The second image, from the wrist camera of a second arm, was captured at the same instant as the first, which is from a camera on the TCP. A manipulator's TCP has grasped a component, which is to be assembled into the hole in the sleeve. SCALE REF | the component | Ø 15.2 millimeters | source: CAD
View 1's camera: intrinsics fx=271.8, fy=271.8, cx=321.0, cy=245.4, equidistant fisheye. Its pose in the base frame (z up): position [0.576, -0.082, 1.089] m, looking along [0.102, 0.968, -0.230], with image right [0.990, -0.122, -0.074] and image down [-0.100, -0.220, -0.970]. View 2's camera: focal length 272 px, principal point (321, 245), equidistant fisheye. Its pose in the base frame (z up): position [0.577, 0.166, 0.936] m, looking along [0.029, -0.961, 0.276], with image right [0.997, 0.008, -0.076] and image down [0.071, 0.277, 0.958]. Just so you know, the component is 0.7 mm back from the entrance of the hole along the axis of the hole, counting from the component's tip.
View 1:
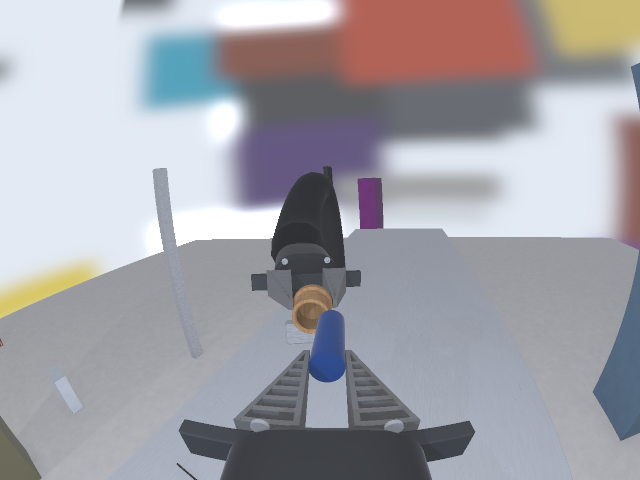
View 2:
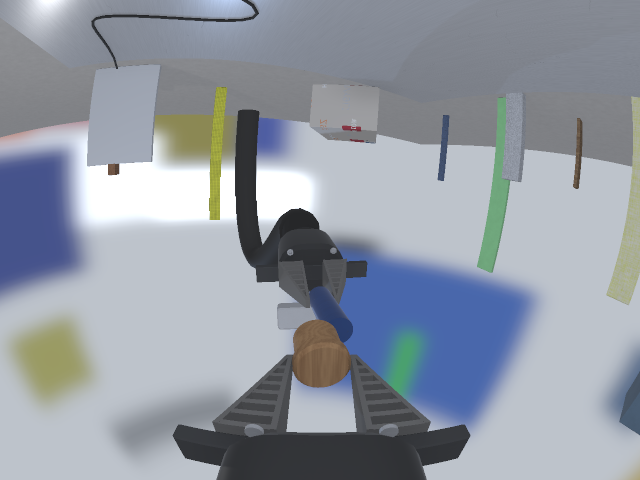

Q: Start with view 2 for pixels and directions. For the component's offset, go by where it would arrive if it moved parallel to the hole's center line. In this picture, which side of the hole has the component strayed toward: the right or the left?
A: It has strayed toward the right.
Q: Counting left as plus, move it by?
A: 12 mm
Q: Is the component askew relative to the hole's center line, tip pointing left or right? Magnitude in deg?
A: right, 4°
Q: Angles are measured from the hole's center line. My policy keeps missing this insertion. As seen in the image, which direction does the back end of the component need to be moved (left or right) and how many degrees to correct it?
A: Right, 4 degrees
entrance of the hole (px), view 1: (310, 317)
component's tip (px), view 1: (331, 322)
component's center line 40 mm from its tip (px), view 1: (327, 357)
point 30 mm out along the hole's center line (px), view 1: (307, 344)
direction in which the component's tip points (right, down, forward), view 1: [0.07, -0.13, 0.99]
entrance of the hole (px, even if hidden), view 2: (315, 338)
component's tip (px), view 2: (338, 331)
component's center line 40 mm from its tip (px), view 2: (322, 301)
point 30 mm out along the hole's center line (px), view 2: (308, 311)
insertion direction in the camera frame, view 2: [0.15, 0.23, -0.96]
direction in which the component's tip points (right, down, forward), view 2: [0.20, 0.18, -0.96]
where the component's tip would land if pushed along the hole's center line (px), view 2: (338, 332)
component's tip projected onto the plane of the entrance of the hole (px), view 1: (331, 321)
